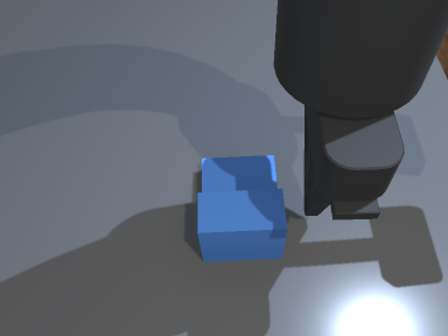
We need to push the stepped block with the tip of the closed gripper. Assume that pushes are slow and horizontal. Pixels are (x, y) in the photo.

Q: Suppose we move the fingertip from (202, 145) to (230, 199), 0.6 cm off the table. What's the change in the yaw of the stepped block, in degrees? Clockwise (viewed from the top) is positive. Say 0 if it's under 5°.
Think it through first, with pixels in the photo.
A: In the photo, it goes mostly down.
The center of mass is at (240, 211). Projected to the push's height, it's at (240, 219).
The push's line passes through the center of mass.
Pushing down, through the center of mass, slides it with almost no turn.
Answer: 0
